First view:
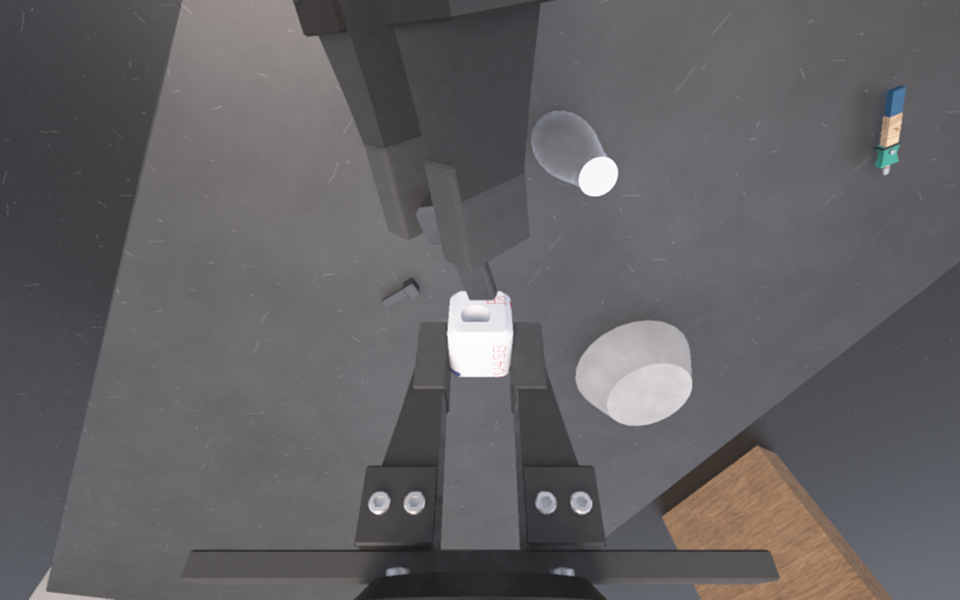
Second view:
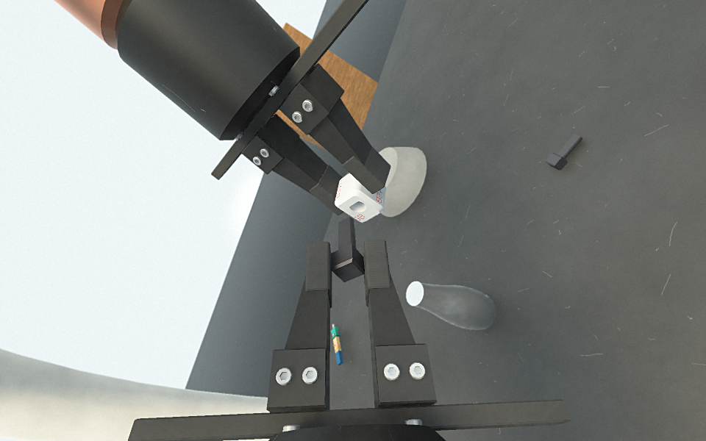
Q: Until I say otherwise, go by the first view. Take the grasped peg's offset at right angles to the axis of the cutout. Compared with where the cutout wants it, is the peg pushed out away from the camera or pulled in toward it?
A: Pulled in
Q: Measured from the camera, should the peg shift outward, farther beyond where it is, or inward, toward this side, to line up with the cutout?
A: Outward
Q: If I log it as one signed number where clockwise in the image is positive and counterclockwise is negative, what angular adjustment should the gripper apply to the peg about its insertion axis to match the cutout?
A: -17°
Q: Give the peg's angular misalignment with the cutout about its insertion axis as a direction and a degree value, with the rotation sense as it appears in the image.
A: clockwise 17 deg
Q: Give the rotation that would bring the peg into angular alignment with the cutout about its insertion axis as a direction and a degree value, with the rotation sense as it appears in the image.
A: anticlockwise 17 deg
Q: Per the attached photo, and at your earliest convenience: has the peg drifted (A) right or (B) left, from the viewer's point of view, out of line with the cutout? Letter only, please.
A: A
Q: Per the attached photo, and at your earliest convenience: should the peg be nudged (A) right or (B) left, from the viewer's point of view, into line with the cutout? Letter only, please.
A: B
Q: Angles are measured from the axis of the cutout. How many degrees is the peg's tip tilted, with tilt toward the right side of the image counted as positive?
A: 16°
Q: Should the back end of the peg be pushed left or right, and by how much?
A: Right, 16°
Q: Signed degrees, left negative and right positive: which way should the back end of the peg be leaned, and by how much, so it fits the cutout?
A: +16°
